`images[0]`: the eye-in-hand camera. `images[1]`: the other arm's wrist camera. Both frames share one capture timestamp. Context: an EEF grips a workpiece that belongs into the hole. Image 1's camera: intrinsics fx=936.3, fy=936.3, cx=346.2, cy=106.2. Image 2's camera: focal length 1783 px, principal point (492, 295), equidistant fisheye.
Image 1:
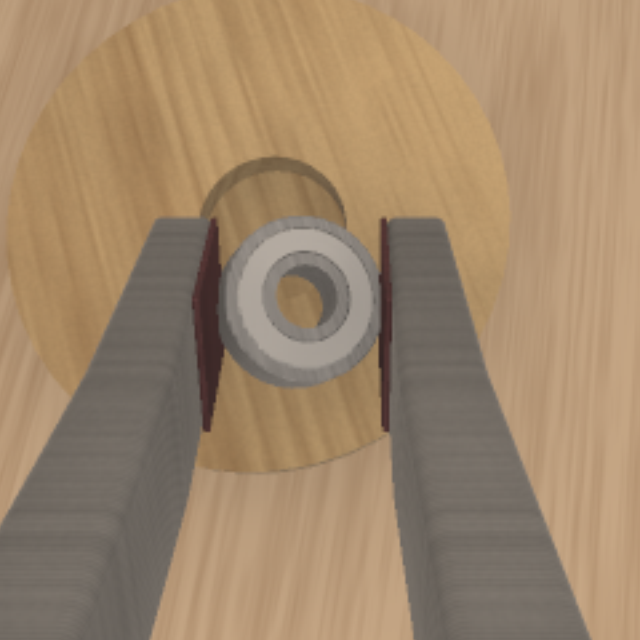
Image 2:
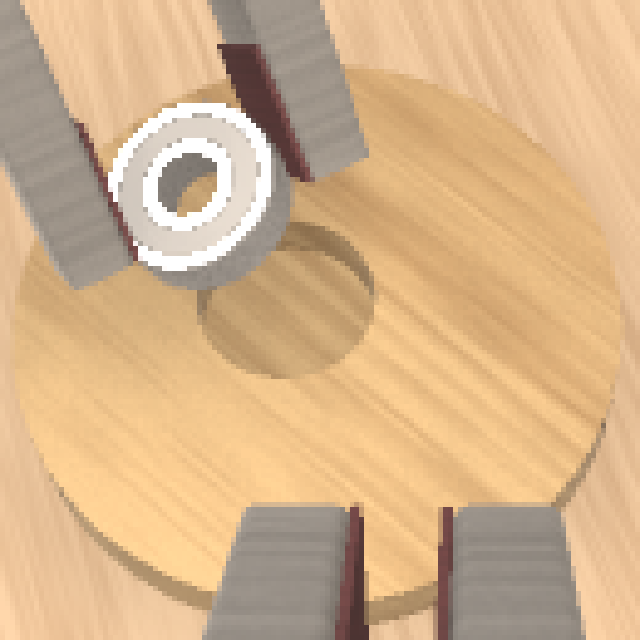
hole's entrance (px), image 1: (272, 226)
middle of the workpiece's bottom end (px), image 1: (293, 305)
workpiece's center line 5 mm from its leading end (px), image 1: (302, 299)
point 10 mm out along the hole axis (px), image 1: (267, 208)
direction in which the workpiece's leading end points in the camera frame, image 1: [-0.31, 0.37, 0.88]
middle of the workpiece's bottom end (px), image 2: (209, 205)
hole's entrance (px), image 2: (286, 298)
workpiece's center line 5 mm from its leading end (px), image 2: (194, 191)
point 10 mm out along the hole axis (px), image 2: (280, 259)
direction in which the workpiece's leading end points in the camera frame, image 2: [0.23, 0.33, 0.92]
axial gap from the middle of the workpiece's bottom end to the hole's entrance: 6.5 mm
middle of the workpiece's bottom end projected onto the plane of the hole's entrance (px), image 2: (214, 231)
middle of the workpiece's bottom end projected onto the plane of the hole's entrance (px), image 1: (295, 314)

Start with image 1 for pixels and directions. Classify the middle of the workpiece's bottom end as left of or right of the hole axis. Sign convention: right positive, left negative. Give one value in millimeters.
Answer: 3.9

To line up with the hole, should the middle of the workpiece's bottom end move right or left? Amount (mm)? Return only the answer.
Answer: left, 3.9 mm

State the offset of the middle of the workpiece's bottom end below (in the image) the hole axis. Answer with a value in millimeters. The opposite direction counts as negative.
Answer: 13.6

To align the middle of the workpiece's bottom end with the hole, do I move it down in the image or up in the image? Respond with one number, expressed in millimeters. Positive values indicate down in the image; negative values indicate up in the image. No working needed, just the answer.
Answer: -13.6

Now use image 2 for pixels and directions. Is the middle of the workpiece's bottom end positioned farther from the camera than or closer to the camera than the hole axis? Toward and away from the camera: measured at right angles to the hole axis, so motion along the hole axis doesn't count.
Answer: farther
